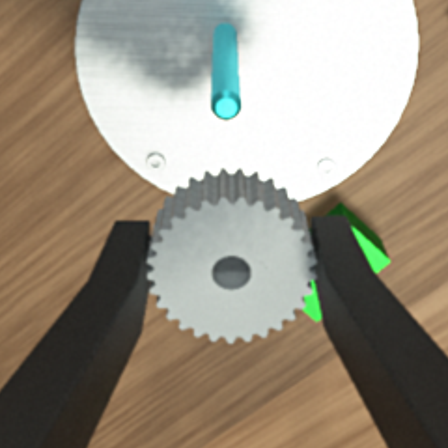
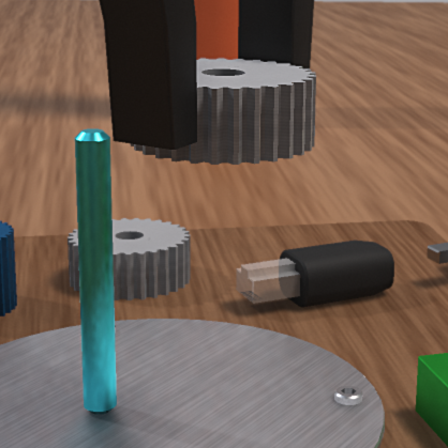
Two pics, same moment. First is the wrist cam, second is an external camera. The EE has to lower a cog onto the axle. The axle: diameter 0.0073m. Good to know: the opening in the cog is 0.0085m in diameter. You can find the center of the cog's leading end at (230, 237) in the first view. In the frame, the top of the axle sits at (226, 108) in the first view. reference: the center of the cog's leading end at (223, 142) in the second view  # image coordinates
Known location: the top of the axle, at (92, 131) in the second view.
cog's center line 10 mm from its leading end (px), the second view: (223, 92)
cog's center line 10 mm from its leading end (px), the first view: (231, 262)
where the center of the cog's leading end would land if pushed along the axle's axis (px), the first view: (230, 233)
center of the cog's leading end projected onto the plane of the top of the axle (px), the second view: (223, 149)
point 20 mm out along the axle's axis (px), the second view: (89, 35)
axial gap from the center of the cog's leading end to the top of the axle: 1.4 mm
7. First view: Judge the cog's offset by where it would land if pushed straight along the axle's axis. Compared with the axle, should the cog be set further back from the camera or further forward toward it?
Further forward
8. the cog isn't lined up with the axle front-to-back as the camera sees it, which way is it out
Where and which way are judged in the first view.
back, away from the camera
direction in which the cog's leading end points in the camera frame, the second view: [-0.03, 0.96, 0.27]
